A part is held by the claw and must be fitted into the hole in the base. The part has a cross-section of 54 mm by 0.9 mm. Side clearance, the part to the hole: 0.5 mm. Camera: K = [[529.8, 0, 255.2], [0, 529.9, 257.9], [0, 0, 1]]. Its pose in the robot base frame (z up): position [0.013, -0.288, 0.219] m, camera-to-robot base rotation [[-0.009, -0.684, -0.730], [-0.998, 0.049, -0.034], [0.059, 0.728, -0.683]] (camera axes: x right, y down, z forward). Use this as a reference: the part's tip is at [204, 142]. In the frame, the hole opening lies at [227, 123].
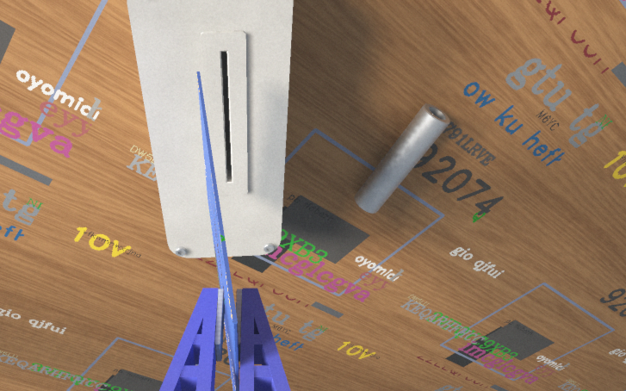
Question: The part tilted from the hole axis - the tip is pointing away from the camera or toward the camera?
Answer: toward
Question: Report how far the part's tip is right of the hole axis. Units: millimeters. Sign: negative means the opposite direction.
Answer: -8.2
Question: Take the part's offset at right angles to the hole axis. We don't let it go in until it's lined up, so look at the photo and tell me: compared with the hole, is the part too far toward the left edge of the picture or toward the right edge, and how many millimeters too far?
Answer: Toward the left edge, 8.2 mm
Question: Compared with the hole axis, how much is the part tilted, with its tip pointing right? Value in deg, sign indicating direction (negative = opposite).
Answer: -5.5
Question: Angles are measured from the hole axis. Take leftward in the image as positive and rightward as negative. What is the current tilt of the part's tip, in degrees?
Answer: 5.5°
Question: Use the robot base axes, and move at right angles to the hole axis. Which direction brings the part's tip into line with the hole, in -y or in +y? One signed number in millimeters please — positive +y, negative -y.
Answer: -7.9
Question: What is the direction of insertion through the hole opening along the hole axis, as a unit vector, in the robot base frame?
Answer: [0.00, 0.00, -1.00]
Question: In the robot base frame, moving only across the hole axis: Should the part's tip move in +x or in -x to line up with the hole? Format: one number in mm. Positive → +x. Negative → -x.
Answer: -6.2
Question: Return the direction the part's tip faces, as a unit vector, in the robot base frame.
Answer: [0.11, 0.09, -0.99]
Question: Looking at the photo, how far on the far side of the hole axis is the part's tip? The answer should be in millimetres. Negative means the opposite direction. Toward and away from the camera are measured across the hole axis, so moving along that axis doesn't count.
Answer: -5.8
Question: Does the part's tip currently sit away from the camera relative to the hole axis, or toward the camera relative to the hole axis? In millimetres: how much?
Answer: toward, 5.8 mm
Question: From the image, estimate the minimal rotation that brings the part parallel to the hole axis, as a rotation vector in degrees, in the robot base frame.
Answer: [-5, 6, 0]
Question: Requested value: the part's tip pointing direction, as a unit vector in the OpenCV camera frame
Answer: [-0.15, -0.79, 0.59]
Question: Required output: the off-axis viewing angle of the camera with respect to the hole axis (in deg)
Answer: 32.5°
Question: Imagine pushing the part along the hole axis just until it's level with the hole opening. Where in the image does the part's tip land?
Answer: [204, 109]
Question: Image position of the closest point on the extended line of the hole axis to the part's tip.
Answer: [228, 156]
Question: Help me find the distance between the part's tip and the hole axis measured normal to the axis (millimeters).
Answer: 10.0 mm
